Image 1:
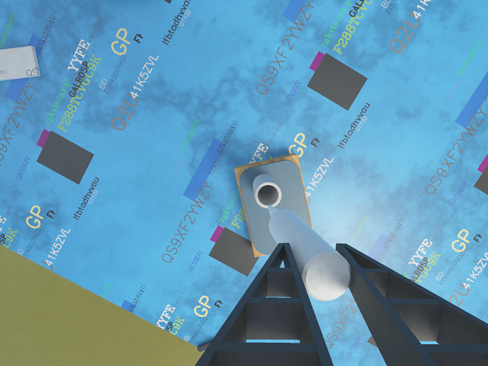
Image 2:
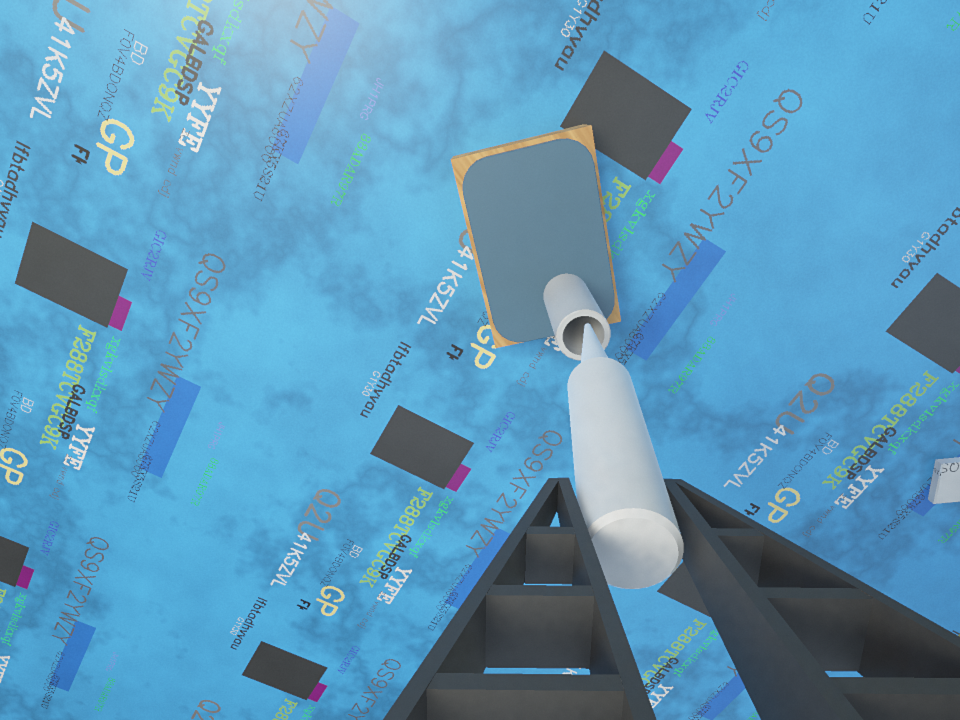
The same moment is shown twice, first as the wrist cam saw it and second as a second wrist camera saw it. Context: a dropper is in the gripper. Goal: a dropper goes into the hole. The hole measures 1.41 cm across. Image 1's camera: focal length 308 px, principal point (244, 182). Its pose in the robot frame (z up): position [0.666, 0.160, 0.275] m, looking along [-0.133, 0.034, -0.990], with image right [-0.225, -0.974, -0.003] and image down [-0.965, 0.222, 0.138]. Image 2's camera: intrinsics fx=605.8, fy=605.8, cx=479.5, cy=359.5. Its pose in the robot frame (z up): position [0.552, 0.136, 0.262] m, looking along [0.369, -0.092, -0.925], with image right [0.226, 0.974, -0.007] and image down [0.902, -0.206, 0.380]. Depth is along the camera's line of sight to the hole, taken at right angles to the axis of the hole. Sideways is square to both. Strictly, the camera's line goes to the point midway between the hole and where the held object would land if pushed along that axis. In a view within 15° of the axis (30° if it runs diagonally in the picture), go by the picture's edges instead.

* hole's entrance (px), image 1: (268, 195)
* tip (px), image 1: (269, 206)
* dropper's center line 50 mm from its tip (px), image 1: (286, 227)
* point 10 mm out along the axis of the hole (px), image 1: (269, 198)
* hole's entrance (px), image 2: (583, 335)
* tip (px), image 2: (587, 326)
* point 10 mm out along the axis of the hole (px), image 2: (588, 346)
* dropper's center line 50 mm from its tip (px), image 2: (601, 395)
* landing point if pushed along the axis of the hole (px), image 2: (584, 319)
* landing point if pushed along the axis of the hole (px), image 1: (268, 203)

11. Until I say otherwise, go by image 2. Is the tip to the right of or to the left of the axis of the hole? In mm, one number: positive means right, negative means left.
2.4

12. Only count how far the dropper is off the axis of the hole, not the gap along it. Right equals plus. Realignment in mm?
-2.4 mm

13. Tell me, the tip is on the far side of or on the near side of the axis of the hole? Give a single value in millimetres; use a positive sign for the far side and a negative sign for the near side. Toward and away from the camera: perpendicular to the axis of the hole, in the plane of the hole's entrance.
-5.4
